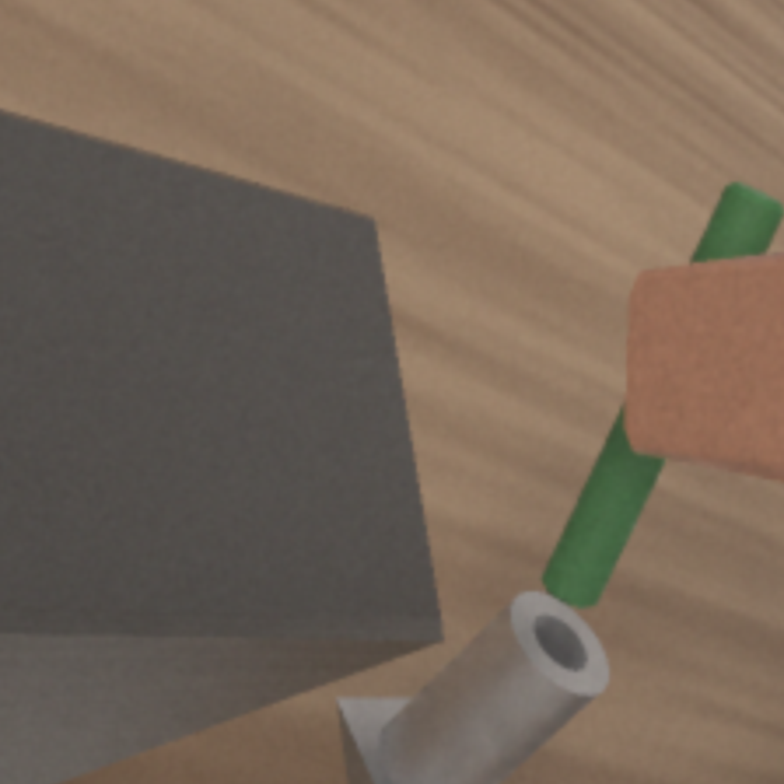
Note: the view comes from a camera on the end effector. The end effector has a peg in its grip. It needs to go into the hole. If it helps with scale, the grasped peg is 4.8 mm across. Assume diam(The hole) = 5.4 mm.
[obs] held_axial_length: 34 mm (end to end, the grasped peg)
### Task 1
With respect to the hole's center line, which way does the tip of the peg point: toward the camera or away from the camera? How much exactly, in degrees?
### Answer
7° toward
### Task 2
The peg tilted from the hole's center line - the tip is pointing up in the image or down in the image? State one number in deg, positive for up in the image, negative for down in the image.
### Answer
-20
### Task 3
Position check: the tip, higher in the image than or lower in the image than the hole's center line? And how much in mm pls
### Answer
2.3 mm higher
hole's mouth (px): [560, 642]
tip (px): [567, 595]
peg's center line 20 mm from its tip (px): [676, 365]
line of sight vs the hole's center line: 59°
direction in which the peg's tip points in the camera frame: [-0.42, 0.88, 0.21]
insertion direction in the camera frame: [-0.65, 0.66, 0.37]
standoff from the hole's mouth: 3.4 mm
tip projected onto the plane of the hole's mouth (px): [539, 622]
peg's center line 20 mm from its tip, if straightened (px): [742, 428]
